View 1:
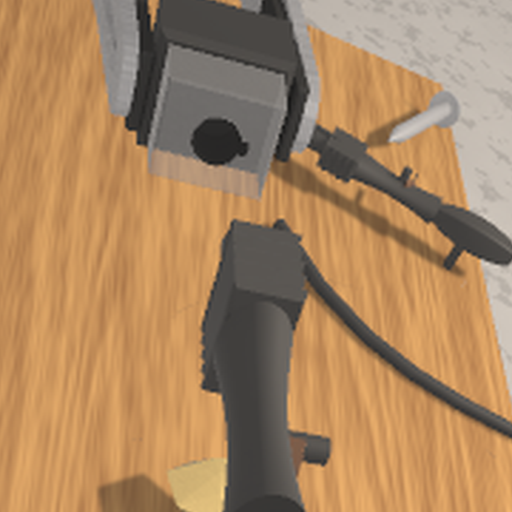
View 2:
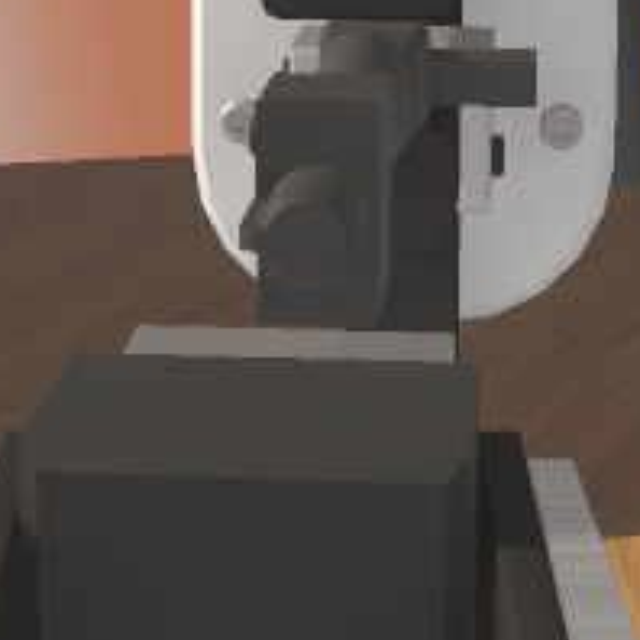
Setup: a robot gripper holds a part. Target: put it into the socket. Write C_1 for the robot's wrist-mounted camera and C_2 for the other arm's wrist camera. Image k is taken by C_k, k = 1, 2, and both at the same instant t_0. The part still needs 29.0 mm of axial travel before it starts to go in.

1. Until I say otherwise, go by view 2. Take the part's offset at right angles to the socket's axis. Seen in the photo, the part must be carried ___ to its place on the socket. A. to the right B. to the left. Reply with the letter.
A

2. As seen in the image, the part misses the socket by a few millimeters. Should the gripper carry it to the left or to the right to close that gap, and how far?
To the right, 3 mm

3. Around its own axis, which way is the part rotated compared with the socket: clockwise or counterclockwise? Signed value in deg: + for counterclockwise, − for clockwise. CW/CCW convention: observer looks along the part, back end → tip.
0

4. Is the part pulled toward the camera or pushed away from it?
pulled

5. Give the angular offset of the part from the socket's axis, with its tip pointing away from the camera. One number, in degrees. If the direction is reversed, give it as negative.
-1

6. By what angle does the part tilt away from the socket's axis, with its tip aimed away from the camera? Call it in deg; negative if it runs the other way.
-1

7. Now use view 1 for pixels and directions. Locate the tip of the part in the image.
[247, 242]

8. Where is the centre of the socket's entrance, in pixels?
[216, 142]

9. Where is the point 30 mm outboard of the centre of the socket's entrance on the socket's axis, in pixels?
[220, 270]

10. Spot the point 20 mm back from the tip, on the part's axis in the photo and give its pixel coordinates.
[253, 349]

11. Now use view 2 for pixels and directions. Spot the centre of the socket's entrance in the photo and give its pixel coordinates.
[296, 459]

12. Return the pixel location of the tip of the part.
[305, 243]

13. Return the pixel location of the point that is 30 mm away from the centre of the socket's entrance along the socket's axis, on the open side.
[343, 300]

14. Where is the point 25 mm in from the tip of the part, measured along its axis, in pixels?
[338, 161]

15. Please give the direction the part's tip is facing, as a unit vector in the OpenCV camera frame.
[-0.09, 0.19, -0.98]

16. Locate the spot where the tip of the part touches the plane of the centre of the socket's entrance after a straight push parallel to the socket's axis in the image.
[251, 385]

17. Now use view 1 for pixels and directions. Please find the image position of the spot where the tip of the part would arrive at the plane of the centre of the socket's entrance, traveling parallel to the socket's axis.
[240, 119]

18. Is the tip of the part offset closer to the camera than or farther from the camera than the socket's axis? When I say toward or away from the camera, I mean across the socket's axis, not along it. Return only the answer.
Closer
